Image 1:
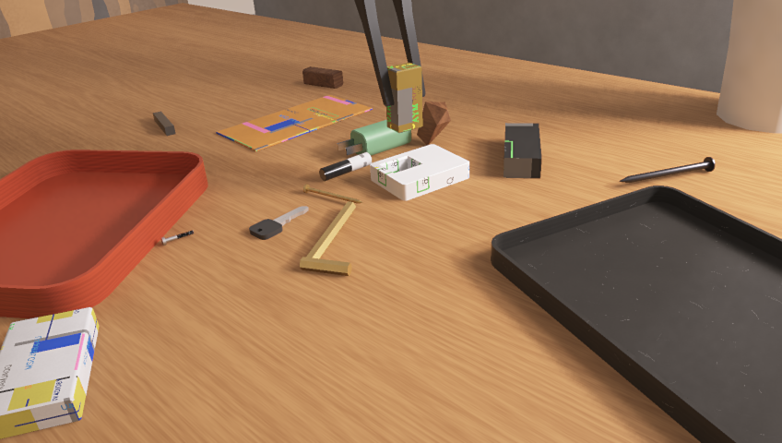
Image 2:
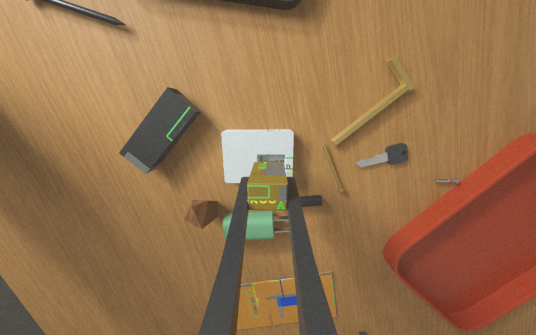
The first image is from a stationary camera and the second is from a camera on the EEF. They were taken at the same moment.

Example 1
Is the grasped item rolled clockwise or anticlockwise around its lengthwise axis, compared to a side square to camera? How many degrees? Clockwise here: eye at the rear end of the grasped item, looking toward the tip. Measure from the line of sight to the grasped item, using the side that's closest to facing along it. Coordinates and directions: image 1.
34° anticlockwise
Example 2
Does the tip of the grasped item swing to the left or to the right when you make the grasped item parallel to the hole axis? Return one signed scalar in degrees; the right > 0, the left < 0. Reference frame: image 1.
1
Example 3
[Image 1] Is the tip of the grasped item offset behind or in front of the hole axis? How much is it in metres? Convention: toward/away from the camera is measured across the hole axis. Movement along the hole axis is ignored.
0.0015 m in front
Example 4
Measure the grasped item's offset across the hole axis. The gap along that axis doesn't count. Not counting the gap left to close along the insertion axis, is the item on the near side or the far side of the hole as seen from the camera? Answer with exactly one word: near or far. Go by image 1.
near
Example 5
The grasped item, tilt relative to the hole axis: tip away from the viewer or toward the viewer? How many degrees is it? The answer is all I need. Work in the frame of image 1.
1° toward
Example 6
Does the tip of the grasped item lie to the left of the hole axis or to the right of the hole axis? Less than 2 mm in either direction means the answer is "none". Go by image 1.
right
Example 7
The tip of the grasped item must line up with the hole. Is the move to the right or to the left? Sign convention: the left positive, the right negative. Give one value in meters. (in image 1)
0.0040
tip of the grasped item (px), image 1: [404, 127]
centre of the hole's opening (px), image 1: [401, 164]
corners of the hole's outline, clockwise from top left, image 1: [381, 164], [407, 156], [420, 163], [394, 172]
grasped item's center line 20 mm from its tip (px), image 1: [404, 101]
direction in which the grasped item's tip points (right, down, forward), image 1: [0.04, 0.87, 0.48]
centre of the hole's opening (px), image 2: [271, 165]
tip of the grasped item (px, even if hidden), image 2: [268, 171]
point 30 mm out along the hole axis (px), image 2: [272, 176]
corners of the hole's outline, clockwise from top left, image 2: [258, 155], [285, 155], [284, 175], [258, 175]
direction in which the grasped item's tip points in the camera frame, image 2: [0.02, -0.28, 0.96]
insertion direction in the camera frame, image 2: [0.01, -0.28, 0.96]
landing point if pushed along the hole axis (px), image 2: [268, 161]
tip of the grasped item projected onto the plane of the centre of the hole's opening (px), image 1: [406, 164]
